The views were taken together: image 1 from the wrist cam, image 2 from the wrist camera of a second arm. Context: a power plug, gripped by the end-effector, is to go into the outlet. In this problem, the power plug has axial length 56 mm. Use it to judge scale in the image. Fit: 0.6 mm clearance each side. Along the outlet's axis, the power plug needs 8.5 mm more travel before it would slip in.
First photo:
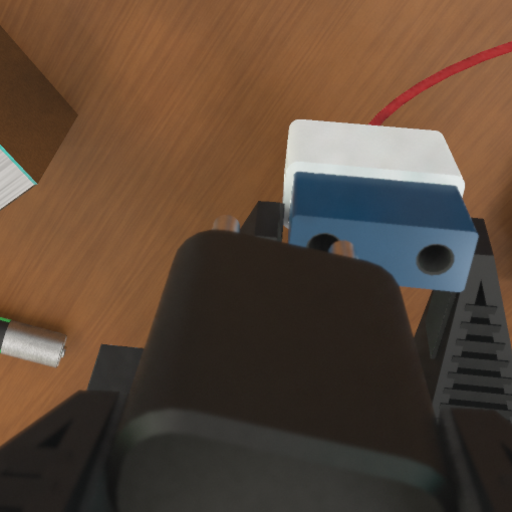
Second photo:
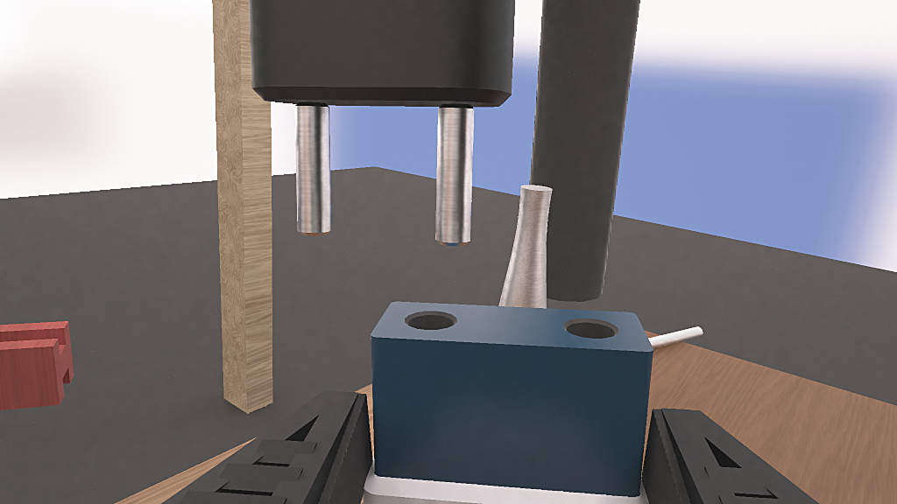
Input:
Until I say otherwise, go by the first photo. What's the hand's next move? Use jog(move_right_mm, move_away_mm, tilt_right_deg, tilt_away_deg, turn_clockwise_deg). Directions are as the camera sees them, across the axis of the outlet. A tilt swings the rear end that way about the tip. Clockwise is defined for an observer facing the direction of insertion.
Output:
jog(15.4, 9.2, -1, 4, -8)
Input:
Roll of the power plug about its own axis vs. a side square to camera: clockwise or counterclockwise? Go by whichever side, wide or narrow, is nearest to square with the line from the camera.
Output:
clockwise
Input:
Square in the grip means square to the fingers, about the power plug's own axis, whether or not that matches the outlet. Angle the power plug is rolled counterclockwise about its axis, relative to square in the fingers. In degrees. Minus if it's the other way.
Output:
-12
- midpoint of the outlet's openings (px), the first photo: x=379, y=254
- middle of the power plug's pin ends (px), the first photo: x=284, y=238
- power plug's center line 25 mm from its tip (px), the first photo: x=282, y=324
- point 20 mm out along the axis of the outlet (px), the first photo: x=391, y=324
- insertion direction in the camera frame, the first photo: [0.12, -0.48, 0.87]
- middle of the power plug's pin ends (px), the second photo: x=381, y=238
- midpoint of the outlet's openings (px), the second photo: x=509, y=323
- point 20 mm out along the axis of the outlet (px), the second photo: x=514, y=155
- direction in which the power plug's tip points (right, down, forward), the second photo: [-0.02, 0.98, 0.19]
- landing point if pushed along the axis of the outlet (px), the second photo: x=383, y=300
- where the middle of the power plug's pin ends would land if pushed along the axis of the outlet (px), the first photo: x=285, y=213
